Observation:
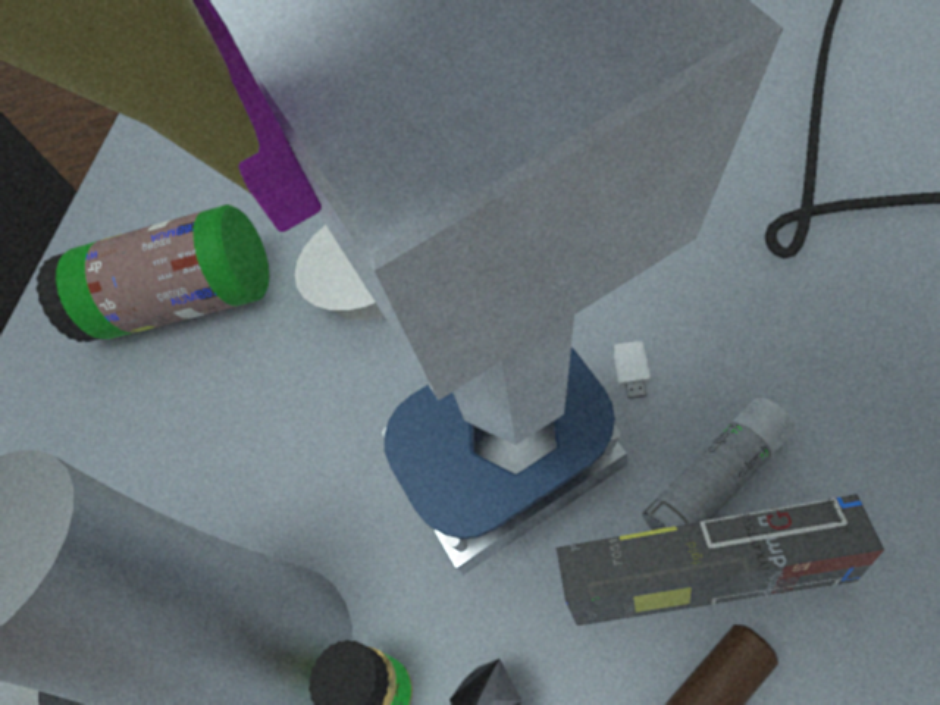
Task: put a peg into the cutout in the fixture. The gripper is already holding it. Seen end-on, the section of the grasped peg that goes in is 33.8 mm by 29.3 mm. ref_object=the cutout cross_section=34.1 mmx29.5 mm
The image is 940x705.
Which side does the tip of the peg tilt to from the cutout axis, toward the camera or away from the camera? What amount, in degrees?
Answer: 0°

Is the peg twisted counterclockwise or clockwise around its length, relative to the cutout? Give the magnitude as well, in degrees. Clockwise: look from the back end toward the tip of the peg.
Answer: 0°

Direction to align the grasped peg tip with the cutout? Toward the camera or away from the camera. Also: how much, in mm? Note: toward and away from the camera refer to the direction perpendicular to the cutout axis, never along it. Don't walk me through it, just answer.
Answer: Toward, 0.3 mm

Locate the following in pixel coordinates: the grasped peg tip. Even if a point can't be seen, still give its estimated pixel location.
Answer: [512, 390]

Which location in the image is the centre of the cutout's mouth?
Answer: [512, 425]

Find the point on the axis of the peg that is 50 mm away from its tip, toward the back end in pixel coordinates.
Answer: [502, 320]

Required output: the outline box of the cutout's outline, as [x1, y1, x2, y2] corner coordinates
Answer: [470, 382, 556, 470]

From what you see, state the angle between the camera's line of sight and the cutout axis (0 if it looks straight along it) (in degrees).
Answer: 16°

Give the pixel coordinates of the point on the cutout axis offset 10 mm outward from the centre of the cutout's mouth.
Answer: [511, 417]

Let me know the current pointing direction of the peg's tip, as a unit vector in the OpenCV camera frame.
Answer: [0.11, 0.38, 0.92]

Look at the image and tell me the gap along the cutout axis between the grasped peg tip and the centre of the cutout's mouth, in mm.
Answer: 37.1 mm

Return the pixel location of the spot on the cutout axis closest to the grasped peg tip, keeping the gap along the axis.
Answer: [507, 392]

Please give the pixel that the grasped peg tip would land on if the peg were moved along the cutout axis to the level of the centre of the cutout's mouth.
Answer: [516, 424]
